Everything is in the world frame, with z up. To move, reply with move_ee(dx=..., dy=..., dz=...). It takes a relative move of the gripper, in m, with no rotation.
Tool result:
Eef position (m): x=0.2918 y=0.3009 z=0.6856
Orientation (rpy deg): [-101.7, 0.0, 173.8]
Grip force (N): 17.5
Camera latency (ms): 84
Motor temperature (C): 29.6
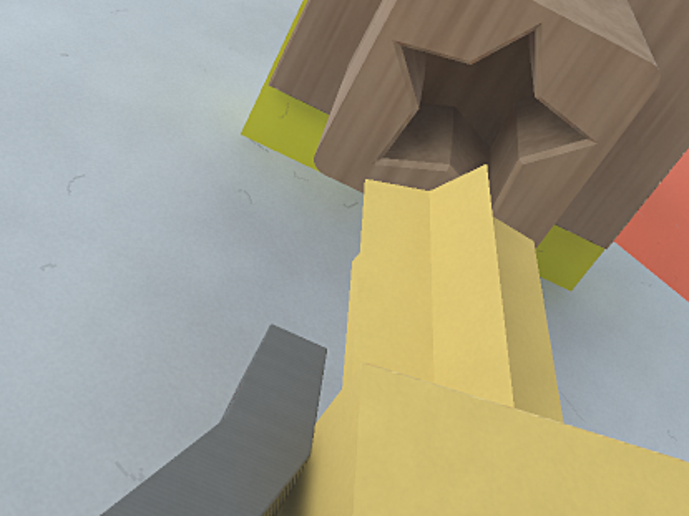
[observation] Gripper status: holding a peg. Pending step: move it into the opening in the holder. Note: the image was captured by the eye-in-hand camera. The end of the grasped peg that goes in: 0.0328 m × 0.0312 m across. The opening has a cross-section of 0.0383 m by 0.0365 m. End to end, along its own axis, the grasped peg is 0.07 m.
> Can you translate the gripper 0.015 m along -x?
move_ee(dx=-0.0150, dy=0.0000, dz=0.0000)
